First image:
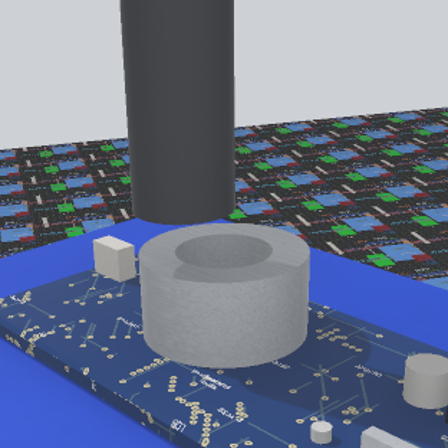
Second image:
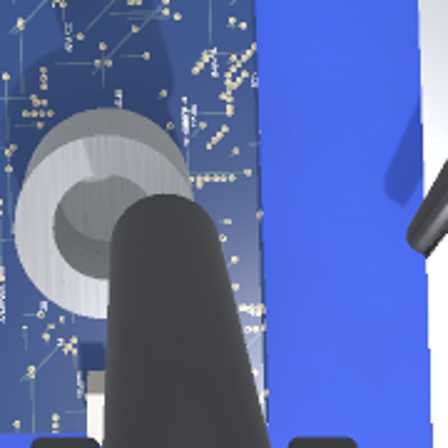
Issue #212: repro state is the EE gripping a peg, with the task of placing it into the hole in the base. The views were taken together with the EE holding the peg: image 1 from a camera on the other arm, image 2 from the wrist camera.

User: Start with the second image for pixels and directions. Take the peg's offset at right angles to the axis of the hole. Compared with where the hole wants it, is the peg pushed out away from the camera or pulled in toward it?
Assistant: Pulled in
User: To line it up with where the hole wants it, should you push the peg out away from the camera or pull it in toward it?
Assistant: Push out
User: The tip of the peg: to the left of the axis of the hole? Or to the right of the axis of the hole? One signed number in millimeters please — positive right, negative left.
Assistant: 9.4
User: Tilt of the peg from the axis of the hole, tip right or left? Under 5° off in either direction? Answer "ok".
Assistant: ok
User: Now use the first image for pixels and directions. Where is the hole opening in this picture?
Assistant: [223, 250]
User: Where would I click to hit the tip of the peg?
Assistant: [183, 208]
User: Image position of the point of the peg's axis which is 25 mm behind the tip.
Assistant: [178, 51]
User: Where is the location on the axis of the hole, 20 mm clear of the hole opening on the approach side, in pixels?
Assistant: [222, 137]
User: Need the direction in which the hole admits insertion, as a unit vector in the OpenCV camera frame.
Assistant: [0.05, 0.89, 0.44]
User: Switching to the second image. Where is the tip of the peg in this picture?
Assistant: [165, 249]
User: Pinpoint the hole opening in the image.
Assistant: [105, 226]
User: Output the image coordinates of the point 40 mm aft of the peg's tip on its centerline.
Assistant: [182, 412]
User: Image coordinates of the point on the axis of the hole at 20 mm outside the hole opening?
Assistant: [102, 286]
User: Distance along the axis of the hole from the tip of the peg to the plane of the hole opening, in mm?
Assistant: 10.1 mm
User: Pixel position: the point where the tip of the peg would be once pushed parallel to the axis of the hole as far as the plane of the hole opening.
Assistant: [162, 221]
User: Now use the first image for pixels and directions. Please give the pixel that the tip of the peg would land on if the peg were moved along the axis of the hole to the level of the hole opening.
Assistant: [185, 265]
